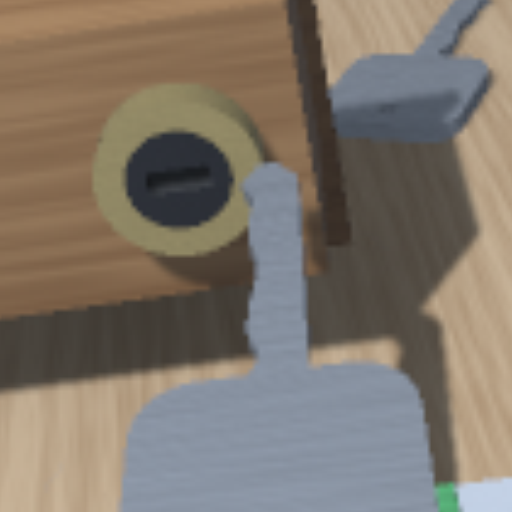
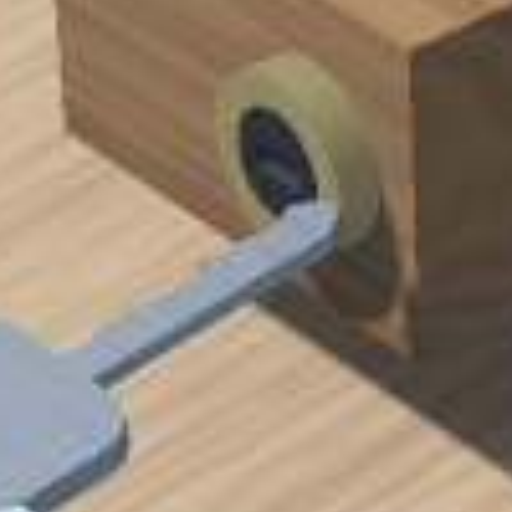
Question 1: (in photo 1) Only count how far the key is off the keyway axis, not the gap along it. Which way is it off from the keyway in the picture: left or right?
Right
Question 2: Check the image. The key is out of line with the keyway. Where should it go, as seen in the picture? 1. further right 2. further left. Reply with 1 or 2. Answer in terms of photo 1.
2
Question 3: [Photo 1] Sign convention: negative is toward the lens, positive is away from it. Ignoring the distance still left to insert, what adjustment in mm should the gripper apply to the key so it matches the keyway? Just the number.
2.4
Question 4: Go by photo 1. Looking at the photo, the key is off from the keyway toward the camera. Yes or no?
Yes
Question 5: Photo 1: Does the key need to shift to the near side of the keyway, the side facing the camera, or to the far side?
far
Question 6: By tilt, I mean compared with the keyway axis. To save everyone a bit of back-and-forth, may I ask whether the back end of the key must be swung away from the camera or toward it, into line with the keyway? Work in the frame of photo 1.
Toward
